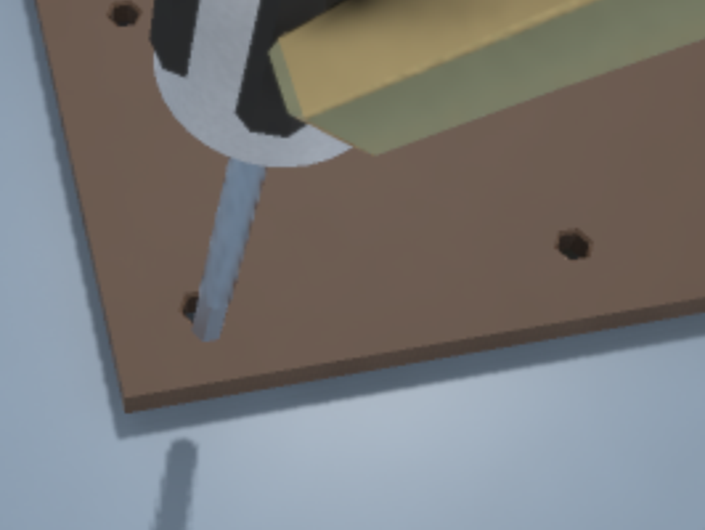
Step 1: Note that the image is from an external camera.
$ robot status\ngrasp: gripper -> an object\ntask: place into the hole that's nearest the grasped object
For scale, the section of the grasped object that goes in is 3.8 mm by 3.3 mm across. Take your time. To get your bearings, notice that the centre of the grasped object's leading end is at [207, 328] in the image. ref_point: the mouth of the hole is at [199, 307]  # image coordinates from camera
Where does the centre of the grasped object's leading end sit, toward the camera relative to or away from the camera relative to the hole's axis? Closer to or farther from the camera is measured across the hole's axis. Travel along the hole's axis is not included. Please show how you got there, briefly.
Tip at [207, 328], hole at [199, 307]
Gap along the axis ≈ 8.5 mm
Pushed straight in, it lands at [203, 364]
Its miss has a component of 55.9 px toward the camera
Scale that way ≈ 7.21 px/mm
Offset = 55.9 / 7.21 = 7.8 mm
Final answer: Toward
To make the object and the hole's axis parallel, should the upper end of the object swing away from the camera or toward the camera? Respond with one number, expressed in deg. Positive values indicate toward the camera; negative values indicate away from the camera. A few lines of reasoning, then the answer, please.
Tip at [207, 328]
50 mm back along its center line: [261, 110]
If it were straight, that would be at [232, 59]
The difference has a component of 45.8 px toward the camera
At about 8.6 px/mm, that's 45.8 / 8.6 = 5.3 mm
Its upper end leans asin(5.3 / 50) = 6° that way, so its tip points away from the camera
Final answer: -6
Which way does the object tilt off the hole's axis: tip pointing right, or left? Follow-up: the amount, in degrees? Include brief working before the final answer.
Tip at [207, 328]
50 mm back along its center line: [261, 110]
If it were straight, that would be at [232, 59]
The difference has a component of 32.8 px right
At about 10.9 px/mm, that's 32.8 / 10.9 = 3.0 mm
Its upper end leans asin(3.0 / 50) = 3° that way, so its tip points left
Final answer: Left, 3 degrees
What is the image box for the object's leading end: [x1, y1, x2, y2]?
[191, 314, 222, 342]
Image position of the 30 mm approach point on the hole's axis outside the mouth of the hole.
[211, 166]
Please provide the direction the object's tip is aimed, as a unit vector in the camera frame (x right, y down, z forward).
[-0.07, 0.48, 0.88]
